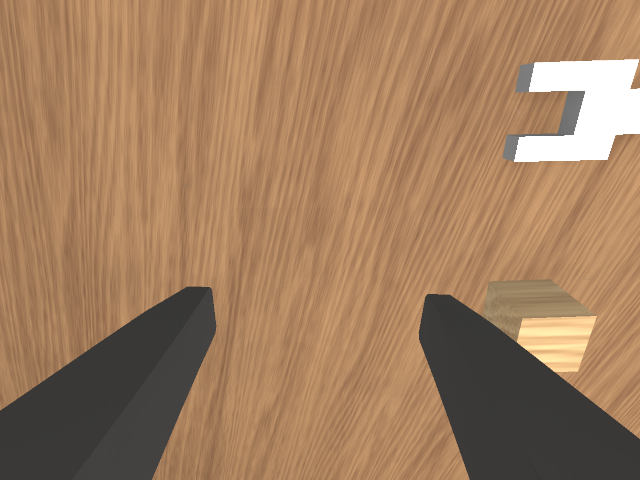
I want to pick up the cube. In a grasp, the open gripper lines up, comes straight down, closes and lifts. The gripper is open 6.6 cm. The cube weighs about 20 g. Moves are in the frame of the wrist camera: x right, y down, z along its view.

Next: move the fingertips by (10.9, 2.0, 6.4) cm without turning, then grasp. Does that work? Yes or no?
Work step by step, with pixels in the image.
Open fingertips: (465, 319) and (593, 323)
Their height above the table: 1.3 cm
Way in: clear.
The fingers overlap it by 1.9 cm from their tips.
Width at the pads: 3.2 cm
Once gripped, the pads press on it head-on.
Weight: about 20 g
Center of mass: (530, 323), 0.1 cm horizontally from the middle of where it's gripped
The pads can hold that.
Answer: Yes
